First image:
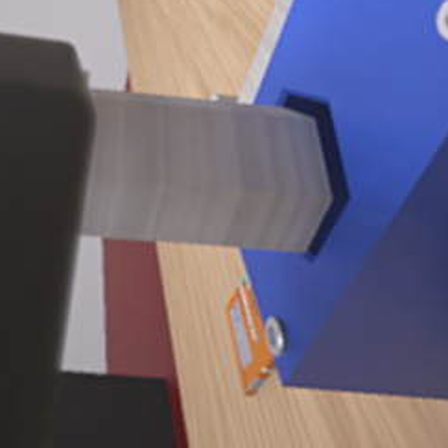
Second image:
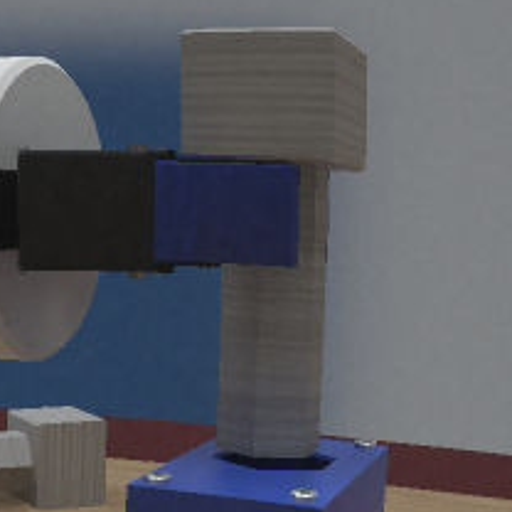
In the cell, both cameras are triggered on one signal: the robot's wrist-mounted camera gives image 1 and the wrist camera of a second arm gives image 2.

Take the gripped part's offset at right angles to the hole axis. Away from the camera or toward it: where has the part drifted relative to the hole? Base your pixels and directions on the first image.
Toward it
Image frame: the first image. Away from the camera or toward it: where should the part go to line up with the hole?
Away from it
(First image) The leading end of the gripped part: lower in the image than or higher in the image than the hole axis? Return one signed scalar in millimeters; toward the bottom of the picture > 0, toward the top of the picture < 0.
1.3
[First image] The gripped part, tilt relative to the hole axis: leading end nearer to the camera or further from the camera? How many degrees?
1 deg nearer
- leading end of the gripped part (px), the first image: [290, 173]
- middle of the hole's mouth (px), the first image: [295, 166]
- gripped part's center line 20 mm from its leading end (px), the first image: [188, 164]
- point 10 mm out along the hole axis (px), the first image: [246, 160]
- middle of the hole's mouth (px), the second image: [275, 457]
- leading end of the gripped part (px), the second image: [267, 449]
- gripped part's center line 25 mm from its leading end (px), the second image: [271, 351]
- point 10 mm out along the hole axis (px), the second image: [277, 419]
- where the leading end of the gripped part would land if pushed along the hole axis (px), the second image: [267, 456]
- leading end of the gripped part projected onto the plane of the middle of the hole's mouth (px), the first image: [300, 174]
